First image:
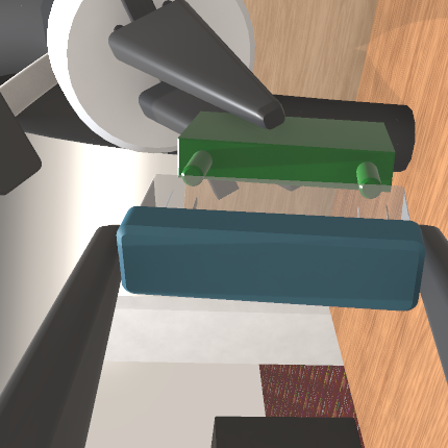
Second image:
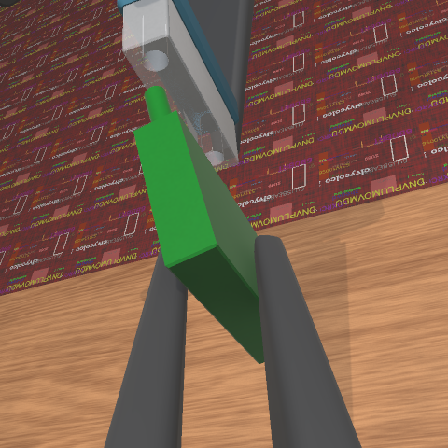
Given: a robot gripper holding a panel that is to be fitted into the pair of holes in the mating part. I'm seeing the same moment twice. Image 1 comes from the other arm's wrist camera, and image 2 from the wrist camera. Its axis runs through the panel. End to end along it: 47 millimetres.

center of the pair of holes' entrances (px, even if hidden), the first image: (276, 204)
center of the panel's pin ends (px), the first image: (280, 182)
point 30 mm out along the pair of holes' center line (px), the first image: (285, 143)
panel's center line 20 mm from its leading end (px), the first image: (285, 158)
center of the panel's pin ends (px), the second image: (189, 144)
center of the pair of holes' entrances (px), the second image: (186, 114)
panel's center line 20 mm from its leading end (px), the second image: (208, 207)
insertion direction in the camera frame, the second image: [-0.06, -0.82, 0.57]
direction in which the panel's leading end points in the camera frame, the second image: [-0.22, -0.76, 0.61]
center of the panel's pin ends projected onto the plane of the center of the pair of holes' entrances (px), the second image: (187, 114)
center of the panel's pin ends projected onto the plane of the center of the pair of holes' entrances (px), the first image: (277, 204)
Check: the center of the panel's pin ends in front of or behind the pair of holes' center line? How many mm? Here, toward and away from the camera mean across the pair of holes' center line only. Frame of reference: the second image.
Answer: 0.1 mm behind
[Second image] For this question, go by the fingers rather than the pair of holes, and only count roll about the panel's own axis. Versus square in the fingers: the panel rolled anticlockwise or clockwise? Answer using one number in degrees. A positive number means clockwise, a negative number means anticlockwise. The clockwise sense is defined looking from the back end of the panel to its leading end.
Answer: -23
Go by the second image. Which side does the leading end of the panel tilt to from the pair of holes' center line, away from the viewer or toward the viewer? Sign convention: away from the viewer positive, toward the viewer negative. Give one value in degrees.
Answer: 4
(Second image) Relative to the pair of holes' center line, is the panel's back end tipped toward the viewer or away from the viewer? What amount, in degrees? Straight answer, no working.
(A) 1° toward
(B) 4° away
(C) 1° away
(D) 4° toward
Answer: D
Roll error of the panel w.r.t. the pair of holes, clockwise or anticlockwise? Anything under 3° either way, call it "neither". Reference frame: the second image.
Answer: neither
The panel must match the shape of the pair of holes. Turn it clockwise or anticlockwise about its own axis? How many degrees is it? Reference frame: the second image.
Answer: 1° clockwise
